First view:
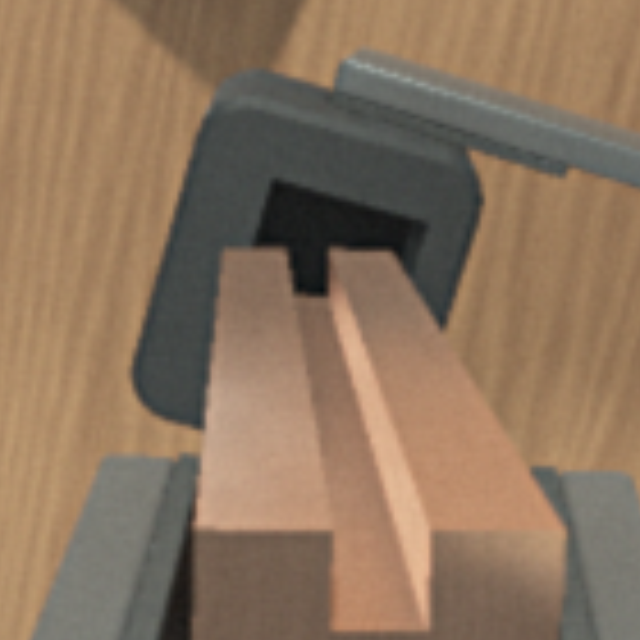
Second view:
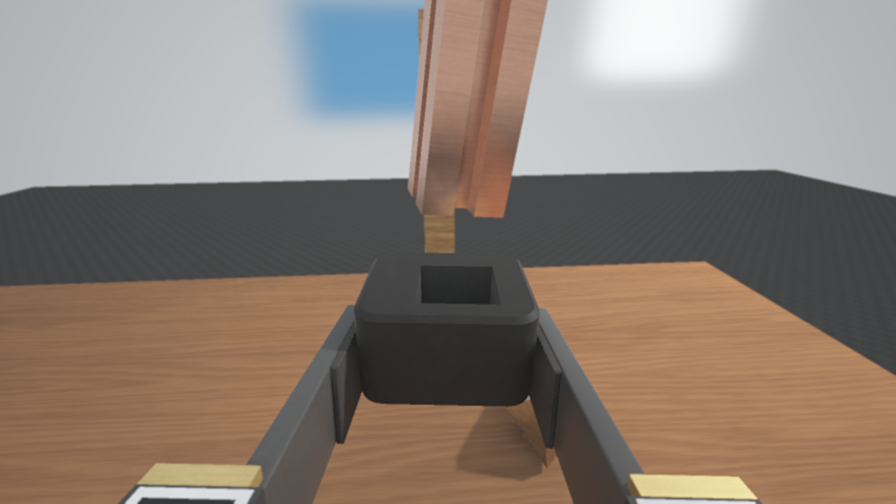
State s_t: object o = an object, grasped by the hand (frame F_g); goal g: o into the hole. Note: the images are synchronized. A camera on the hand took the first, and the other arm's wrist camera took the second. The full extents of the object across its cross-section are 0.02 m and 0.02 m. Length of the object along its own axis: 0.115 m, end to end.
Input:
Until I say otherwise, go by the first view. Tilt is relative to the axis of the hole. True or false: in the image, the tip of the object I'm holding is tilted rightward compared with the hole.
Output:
False

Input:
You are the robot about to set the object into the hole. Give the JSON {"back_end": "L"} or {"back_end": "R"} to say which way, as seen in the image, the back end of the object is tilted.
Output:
{"back_end": "R"}

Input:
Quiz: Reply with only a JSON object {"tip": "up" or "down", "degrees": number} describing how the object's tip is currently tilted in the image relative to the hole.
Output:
{"tip": "down", "degrees": 6}

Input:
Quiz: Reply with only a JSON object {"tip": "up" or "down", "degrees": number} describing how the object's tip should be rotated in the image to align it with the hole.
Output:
{"tip": "up", "degrees": 6}

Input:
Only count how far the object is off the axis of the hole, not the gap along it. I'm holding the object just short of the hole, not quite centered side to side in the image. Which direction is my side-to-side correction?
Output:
Rightward.

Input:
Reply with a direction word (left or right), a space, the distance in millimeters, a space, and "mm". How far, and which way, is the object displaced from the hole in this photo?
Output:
left 2.5 mm

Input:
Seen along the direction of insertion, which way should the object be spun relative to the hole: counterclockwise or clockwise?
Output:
It should be spun clockwise.

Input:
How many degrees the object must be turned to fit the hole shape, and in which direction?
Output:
15° clockwise

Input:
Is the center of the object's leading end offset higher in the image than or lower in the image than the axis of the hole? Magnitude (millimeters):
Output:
1.1 mm lower

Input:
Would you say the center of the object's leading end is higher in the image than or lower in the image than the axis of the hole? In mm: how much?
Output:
1.1 mm lower
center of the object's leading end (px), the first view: (305, 332)
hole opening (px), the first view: (327, 276)
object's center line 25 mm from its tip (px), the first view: (313, 374)
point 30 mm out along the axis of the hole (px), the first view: (325, 342)
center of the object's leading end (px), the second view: (452, 202)
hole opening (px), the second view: (457, 283)
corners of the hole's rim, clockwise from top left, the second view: (420, 265), (492, 266), (501, 304), (414, 303)
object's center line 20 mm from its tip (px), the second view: (464, 120)
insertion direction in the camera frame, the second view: [-0.01, 0.92, 0.40]
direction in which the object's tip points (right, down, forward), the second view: [-0.13, 0.90, 0.42]
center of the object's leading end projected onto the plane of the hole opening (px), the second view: (450, 279)
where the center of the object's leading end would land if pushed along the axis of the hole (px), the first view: (309, 284)

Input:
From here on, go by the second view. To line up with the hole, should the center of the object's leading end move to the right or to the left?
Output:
right

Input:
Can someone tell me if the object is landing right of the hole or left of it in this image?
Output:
It's landing left of it.
